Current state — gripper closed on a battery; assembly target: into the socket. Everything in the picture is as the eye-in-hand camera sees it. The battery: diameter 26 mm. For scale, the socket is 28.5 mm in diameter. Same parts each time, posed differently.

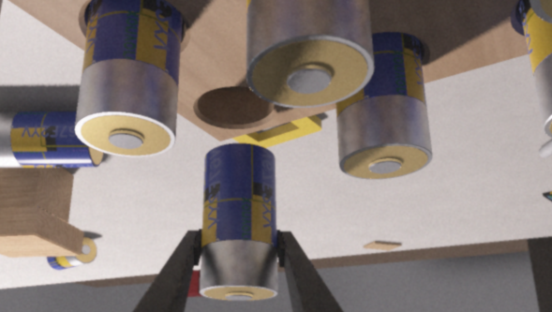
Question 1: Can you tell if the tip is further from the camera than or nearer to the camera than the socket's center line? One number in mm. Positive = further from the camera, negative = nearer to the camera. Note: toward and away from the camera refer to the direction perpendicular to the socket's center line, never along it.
4.7
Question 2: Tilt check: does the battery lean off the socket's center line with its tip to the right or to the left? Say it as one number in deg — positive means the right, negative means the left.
0
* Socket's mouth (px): [235, 109]
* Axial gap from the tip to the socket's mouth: 17.7 mm

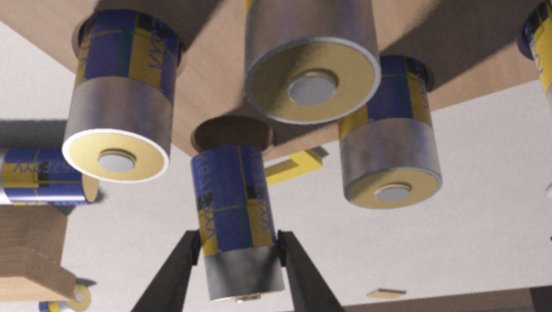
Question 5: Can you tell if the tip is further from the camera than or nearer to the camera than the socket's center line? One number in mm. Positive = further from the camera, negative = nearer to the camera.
2.7
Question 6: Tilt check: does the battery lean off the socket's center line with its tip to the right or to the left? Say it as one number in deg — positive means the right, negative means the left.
-10
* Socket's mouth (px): [233, 141]
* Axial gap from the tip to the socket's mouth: 5.0 mm
